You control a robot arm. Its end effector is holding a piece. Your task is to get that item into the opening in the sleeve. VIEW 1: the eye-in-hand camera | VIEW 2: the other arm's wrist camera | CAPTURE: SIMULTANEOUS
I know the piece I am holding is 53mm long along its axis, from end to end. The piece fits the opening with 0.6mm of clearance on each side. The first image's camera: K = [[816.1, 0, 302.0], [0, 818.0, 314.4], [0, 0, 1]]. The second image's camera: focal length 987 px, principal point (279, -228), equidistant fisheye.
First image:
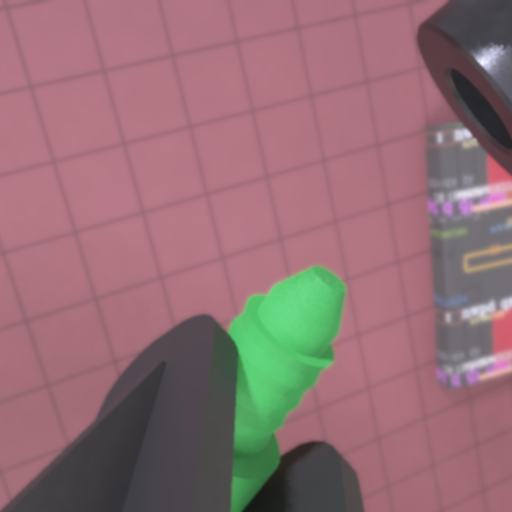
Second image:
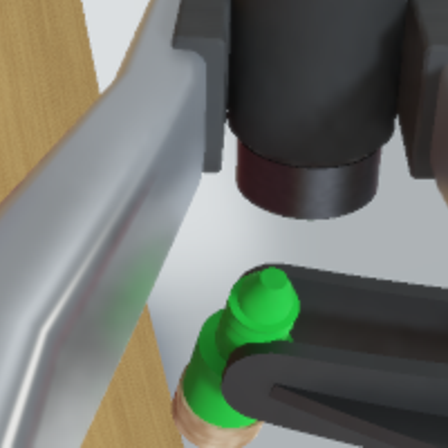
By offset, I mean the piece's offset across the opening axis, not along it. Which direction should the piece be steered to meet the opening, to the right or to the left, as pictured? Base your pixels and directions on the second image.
It should be steered to the right.

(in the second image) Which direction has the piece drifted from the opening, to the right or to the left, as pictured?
It has drifted to the left.

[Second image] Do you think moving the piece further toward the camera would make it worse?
No

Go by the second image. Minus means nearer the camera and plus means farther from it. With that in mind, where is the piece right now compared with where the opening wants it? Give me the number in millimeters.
+5.3 mm

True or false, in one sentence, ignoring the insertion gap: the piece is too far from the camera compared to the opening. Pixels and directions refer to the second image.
True, it is too far from the camera.

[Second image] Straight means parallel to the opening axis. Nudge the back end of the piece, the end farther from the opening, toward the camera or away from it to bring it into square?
Toward the camera

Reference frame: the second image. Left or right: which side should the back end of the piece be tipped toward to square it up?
Right
